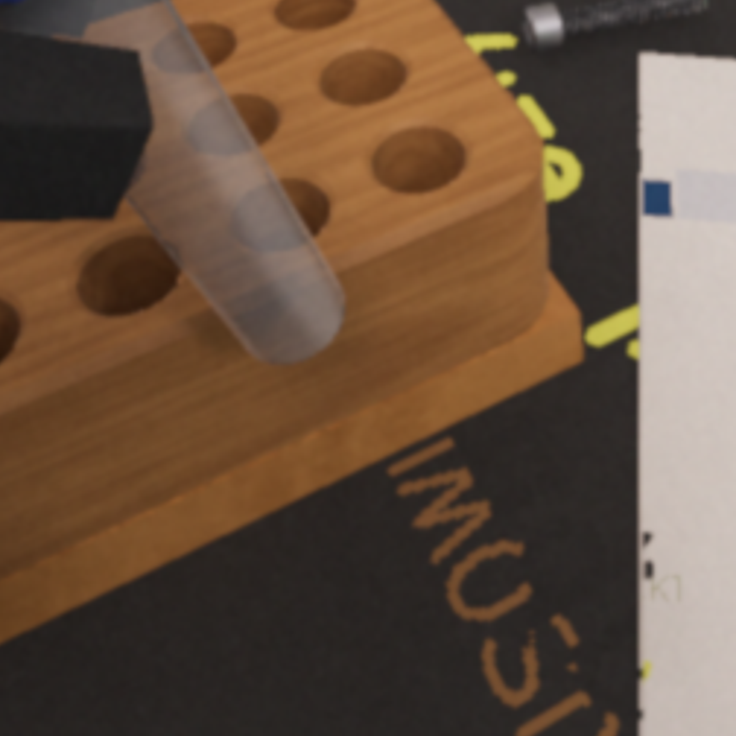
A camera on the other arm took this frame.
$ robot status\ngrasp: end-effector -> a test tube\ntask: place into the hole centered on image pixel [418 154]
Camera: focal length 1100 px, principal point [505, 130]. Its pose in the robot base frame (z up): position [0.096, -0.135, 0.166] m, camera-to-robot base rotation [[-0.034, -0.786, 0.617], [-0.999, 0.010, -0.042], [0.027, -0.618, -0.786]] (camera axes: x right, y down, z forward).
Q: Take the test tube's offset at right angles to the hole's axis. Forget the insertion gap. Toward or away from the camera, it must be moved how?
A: Away from the camera
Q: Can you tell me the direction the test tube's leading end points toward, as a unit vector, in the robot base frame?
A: [0.01, -0.20, -0.98]
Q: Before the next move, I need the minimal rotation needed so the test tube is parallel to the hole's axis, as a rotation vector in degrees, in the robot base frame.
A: [7, 8, -2]
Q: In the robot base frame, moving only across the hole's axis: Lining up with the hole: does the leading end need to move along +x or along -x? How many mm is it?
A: 29.9 mm +x
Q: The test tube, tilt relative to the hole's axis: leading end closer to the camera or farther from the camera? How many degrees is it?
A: 7° farther
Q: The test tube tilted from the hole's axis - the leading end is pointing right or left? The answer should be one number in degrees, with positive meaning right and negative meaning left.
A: 9
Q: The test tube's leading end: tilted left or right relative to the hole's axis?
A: right
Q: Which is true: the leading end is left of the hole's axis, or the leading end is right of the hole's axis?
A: left
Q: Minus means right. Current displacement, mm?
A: 19.7 mm
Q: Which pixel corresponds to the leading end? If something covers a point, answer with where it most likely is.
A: [294, 317]
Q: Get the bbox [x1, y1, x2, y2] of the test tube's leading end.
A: [247, 274, 342, 362]
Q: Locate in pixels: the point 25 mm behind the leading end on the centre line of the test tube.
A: [214, 201]
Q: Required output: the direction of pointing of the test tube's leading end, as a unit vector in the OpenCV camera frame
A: [0.17, 0.60, 0.78]
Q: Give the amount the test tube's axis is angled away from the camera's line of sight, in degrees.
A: 34
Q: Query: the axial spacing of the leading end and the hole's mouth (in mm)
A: 3.9
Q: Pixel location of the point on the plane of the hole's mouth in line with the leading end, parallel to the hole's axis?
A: [300, 336]
